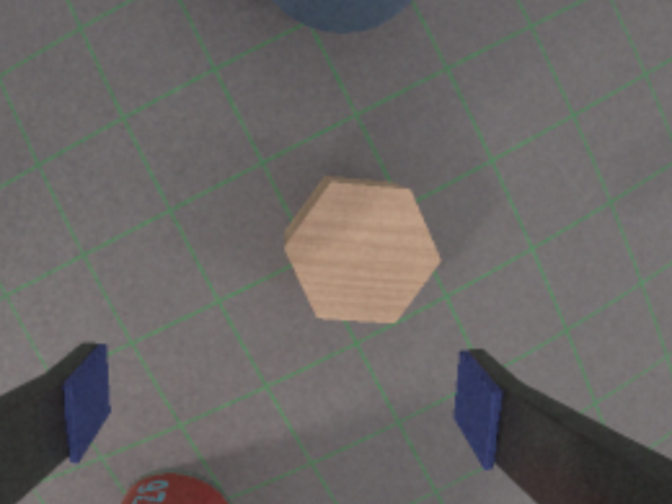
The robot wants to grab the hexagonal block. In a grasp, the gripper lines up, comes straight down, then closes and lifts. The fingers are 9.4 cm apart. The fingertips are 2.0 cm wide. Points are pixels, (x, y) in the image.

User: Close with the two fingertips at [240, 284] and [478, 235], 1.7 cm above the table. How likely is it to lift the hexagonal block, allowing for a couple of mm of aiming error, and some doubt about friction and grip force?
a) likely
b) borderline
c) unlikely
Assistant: a
